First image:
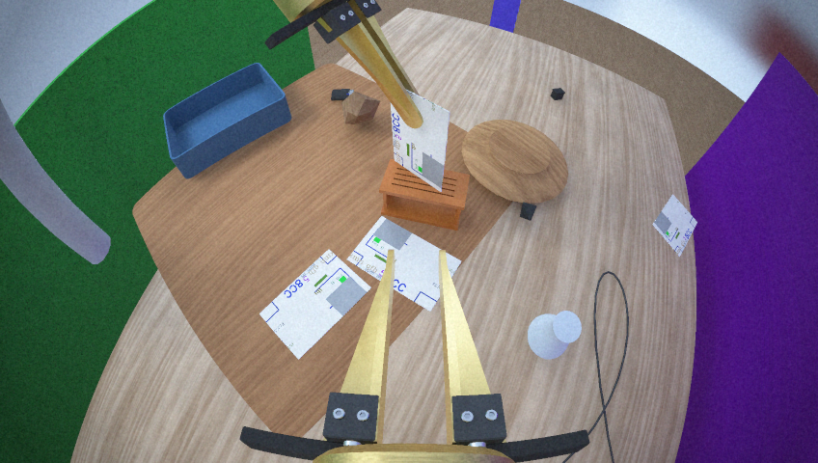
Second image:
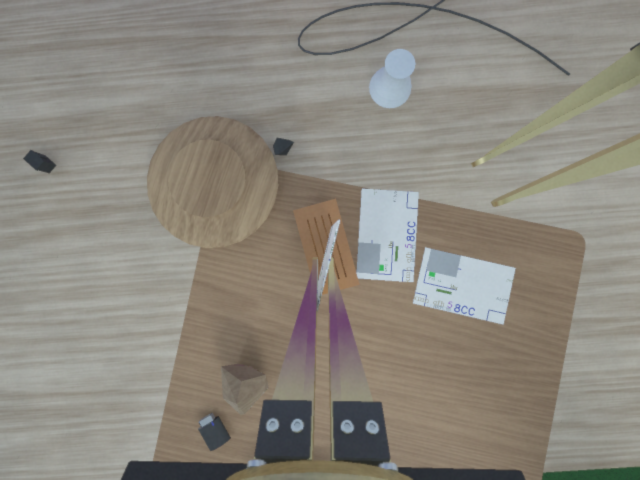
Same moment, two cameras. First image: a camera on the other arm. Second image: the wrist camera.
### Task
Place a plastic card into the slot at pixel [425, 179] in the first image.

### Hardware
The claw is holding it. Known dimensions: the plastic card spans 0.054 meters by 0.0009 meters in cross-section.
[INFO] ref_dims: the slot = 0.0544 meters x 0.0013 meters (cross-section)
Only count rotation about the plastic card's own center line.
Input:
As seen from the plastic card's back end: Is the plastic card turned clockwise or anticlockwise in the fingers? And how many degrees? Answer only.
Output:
Clockwise, 14 degrees
